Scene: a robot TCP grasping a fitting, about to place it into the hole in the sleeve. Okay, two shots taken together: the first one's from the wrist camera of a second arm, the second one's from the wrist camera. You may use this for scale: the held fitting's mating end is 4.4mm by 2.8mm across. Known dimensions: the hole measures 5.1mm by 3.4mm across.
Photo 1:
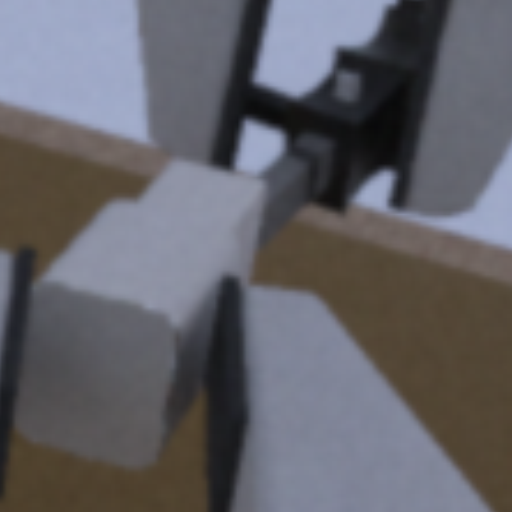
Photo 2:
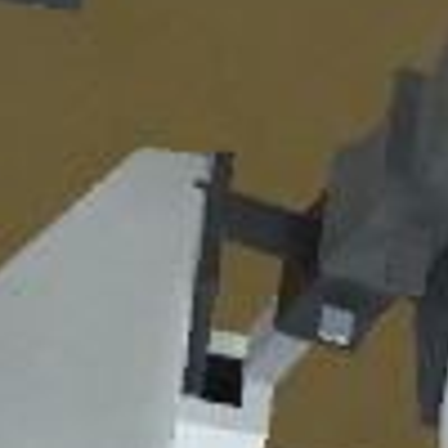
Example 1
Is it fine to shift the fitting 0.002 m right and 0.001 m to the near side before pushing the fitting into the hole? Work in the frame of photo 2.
Not yet. That move goes the wrong way. Tilt the fitting's rear end 13° left and 9° to the far side, pivoting on its tip. Move the fitting 0.002 m left and 0.001 m to the near side. Then guide it straight in.
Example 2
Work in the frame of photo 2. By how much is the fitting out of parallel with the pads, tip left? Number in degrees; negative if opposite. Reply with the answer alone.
17
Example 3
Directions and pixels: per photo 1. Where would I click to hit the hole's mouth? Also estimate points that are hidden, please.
[209, 224]
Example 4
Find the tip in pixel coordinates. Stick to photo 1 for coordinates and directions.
[247, 223]
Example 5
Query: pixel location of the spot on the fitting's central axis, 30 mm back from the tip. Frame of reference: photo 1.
[396, 84]
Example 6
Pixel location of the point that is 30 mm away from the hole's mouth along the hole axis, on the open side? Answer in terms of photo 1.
[293, 115]
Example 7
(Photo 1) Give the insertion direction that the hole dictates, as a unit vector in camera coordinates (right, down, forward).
[-0.28, 0.40, -0.87]
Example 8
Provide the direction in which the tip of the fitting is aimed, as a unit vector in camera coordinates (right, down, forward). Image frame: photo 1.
[-0.50, 0.48, -0.72]
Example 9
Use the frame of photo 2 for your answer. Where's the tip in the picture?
[260, 358]
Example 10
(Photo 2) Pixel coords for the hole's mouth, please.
[223, 379]
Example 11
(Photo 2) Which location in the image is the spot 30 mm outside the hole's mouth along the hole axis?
[290, 127]
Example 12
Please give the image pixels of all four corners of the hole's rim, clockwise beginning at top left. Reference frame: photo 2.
[206, 351], [246, 359], [240, 407], [199, 400]
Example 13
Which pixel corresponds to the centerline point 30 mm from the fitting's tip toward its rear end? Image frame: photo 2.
[414, 180]
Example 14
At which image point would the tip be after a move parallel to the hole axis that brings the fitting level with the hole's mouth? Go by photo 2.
[254, 381]
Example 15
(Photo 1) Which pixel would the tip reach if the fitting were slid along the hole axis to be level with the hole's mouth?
[238, 235]
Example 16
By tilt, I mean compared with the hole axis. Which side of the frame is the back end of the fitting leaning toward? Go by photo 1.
Right
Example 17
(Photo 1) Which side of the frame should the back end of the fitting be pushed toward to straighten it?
Left
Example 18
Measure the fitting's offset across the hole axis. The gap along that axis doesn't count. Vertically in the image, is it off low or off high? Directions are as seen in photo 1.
Low
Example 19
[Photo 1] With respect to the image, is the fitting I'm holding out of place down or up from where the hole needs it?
down
